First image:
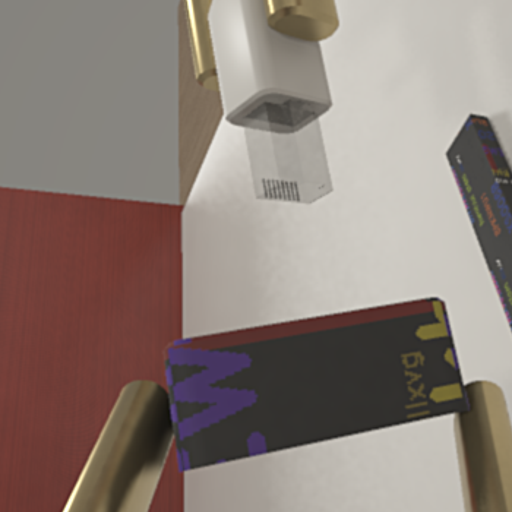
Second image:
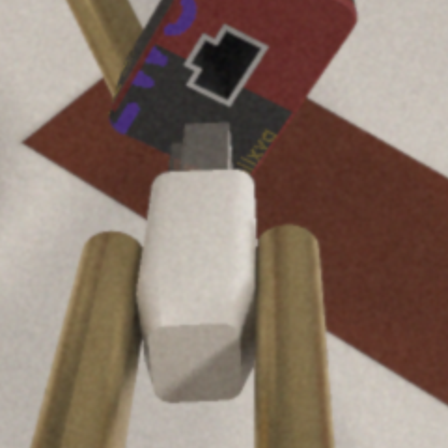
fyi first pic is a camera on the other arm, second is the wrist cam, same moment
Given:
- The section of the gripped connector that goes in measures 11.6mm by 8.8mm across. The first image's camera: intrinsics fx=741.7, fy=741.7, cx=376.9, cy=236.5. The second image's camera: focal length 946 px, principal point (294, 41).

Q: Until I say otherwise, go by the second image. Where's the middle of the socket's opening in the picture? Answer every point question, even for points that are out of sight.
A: (227, 66)
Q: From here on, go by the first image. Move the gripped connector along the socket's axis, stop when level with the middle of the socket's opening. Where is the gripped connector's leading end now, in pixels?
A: (320, 327)
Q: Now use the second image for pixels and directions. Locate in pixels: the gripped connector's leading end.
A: (209, 154)
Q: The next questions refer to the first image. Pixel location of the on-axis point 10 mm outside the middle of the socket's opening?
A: (287, 271)
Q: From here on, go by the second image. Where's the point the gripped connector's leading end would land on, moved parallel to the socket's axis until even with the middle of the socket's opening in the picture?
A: (215, 81)
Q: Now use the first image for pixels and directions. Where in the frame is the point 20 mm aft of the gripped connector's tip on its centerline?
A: (275, 89)
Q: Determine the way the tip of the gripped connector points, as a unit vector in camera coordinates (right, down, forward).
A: [0.20, 0.95, -0.25]
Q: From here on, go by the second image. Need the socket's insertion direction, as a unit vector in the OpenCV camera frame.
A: [-0.03, -0.45, 0.89]
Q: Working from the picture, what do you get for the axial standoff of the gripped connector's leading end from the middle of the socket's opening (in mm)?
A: 23
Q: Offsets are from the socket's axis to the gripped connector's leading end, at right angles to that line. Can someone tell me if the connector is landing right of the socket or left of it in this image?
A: It's landing left of it.
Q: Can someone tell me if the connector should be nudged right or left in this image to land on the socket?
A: It should be nudged right.
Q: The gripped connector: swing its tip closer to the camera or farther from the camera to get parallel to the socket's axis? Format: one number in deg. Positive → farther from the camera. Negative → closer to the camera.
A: 0
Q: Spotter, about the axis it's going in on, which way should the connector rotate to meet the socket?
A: Clockwise
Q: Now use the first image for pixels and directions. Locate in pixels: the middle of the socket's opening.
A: (298, 331)
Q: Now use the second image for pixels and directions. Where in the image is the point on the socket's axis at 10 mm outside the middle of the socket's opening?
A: (225, 95)
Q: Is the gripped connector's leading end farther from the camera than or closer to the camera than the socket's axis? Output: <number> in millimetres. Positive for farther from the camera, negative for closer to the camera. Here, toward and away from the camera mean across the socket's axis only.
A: +3
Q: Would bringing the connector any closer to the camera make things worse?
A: No
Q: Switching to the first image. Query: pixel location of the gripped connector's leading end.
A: (295, 195)
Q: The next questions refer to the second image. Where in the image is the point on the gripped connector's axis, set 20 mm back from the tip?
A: (204, 239)
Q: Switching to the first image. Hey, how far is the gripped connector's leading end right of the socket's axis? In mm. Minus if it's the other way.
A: +4
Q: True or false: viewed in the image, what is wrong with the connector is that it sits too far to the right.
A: True
